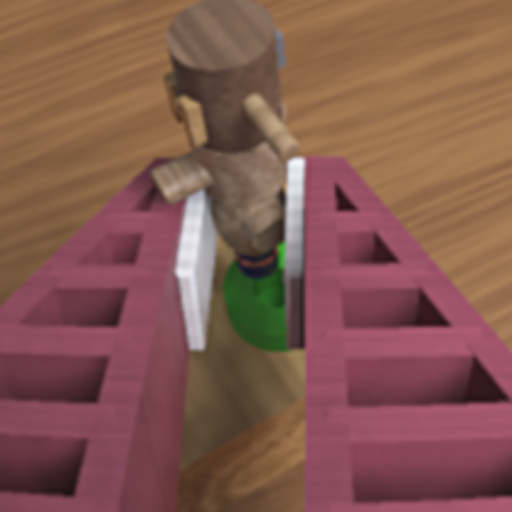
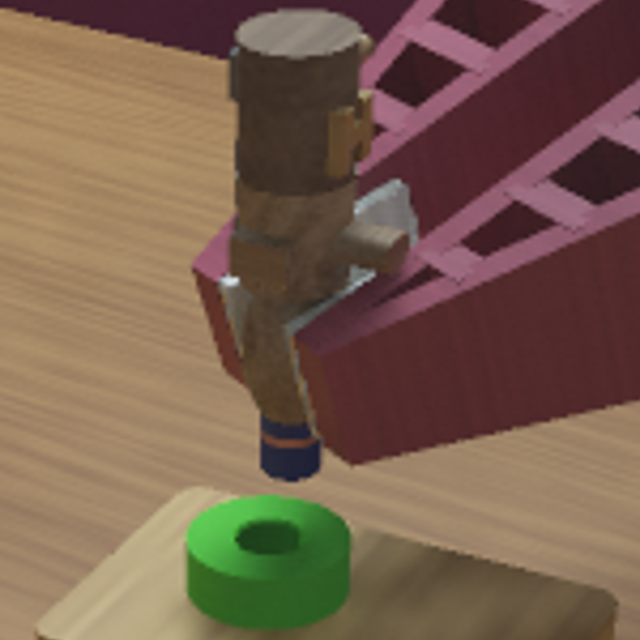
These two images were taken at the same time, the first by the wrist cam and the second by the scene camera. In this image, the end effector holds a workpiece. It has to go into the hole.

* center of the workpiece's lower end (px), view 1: (258, 261)

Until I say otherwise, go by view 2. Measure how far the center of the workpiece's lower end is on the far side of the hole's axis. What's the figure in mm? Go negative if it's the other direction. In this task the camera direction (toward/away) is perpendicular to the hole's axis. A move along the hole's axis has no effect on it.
-1.4

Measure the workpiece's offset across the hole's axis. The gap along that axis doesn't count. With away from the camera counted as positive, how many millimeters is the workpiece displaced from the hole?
-1.4 mm
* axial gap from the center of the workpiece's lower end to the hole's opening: 8.6 mm
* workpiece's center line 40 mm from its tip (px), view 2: (298, 59)
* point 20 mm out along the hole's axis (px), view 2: (272, 350)
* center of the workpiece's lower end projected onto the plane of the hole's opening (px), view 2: (288, 544)
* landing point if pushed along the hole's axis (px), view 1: (262, 291)
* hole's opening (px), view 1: (278, 285)

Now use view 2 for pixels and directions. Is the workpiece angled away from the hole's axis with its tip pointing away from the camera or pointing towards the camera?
away

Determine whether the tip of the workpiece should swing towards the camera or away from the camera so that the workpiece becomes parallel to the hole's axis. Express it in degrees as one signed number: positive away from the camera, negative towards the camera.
-2
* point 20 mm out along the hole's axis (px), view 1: (270, 209)
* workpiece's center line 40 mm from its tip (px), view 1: (223, 48)
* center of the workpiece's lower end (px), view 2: (290, 466)
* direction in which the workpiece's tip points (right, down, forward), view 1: [0.04, 0.58, 0.81]
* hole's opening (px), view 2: (268, 536)

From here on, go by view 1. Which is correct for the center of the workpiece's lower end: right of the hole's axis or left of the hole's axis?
left

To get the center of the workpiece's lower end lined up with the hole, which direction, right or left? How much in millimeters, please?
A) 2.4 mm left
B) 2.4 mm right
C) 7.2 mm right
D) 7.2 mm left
B
